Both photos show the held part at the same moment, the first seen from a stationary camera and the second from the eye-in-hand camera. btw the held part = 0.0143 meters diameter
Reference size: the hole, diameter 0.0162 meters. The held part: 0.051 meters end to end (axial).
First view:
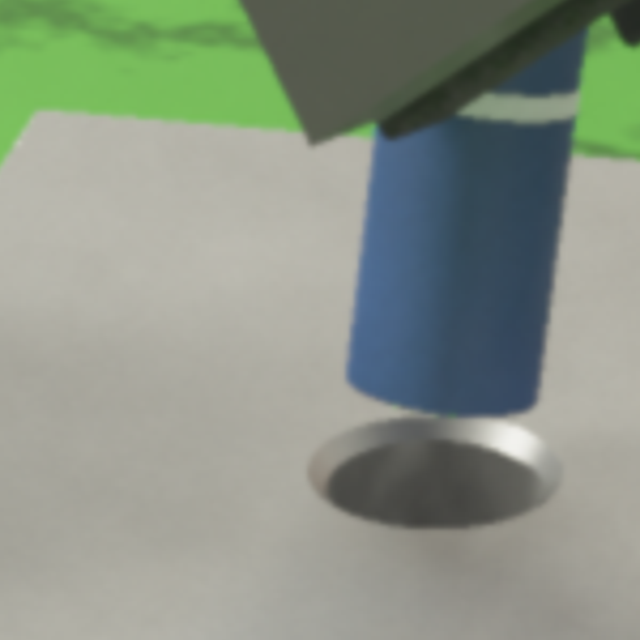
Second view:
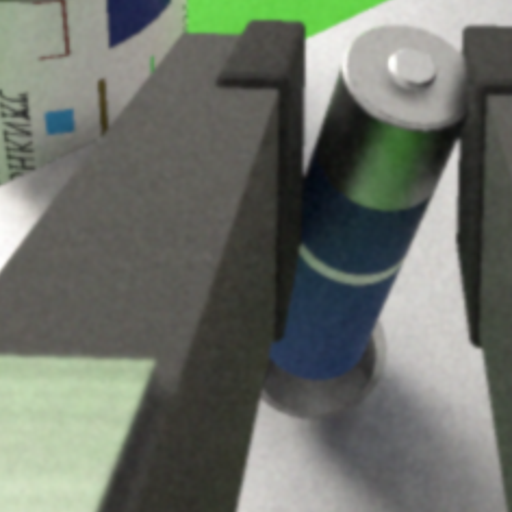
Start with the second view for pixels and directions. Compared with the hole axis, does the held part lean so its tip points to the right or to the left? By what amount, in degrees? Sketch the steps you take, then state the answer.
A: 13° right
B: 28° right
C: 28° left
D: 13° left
Tip at [311, 329]
50 mm back along its center line: [411, 73]
If it were straight, that would be at [301, 82]
The difference has a component of 110.7 px to the right
At about 9.75 px/mm, that's 110.7 / 9.75 = 11.4 mm
Its back end leans asin(11.4 / 50) = 13° that way, so its tip points to the left
Answer: D
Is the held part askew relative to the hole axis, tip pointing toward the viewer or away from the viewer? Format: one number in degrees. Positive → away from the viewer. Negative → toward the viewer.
-2
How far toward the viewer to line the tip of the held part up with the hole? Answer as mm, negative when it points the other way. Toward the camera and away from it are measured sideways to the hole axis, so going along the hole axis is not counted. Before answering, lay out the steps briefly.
The second view: tip at [311, 329], hole at [314, 349]
The first view: tip at [441, 393], hole at [435, 471]
Let g be the gap along the axis, d the offset away from the second view's camera, and s the offset to the right in the second view
s ≈ -0.2 mm
In the second view it looks 2.4 mm out along the axis: 0.47 g + 0.89 d = 2.4
In the first view it looks 5.6 mm out along the axis: 0.9 g + 0.28 d + 0.34 s = 5.6
Solving: g = 6.5 mm, d = -0.8 mm
Answer: -0.8
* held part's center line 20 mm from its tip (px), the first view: [475, 123]
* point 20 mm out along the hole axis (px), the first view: [435, 220]
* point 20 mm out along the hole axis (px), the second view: [311, 267]
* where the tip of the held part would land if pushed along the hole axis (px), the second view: [312, 354]
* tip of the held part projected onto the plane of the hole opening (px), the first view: [441, 475]
